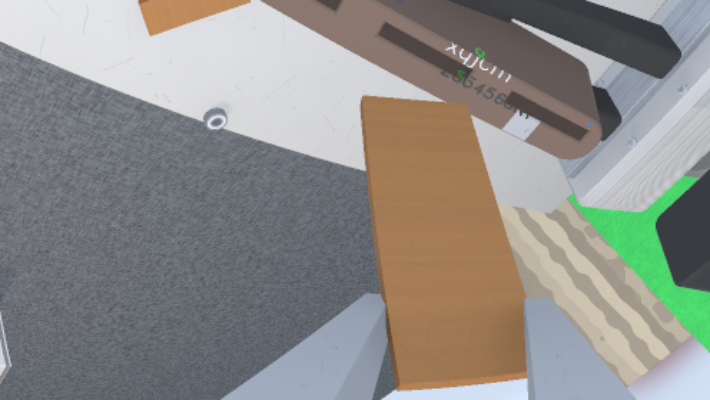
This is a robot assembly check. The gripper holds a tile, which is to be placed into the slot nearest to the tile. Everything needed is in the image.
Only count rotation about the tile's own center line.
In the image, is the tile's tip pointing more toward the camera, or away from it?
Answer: away
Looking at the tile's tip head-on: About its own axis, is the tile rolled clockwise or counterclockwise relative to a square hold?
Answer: counterclockwise
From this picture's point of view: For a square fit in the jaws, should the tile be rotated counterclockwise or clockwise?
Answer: counterclockwise
